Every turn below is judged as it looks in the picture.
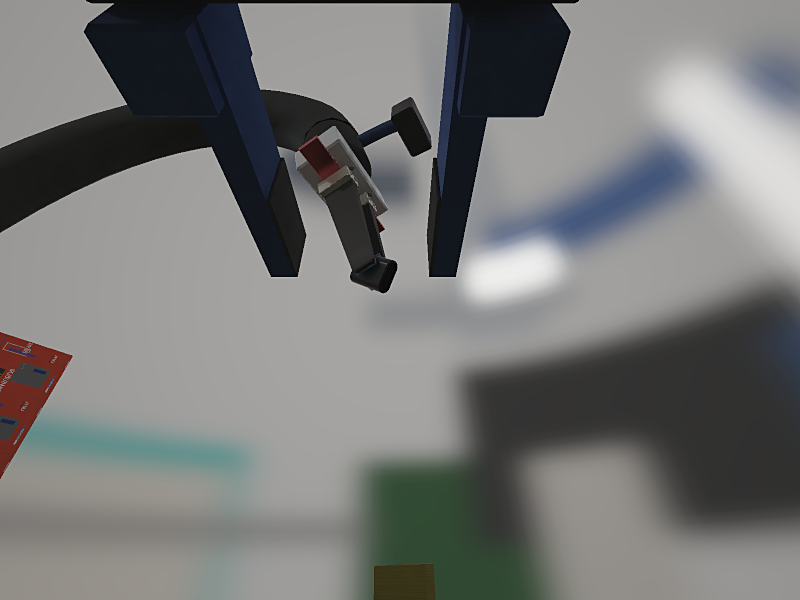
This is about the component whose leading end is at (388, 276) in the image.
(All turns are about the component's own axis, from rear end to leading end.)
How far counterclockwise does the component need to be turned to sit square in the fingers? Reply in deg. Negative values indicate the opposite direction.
-17

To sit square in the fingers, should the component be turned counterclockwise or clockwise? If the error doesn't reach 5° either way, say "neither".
Clockwise
